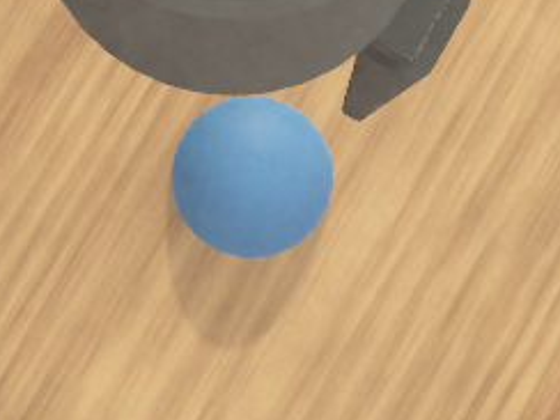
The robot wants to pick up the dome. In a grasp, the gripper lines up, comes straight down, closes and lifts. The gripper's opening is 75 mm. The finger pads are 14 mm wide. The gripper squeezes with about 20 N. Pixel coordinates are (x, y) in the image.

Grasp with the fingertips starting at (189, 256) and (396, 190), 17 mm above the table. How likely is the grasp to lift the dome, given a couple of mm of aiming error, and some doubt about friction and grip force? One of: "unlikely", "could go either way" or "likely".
unlikely
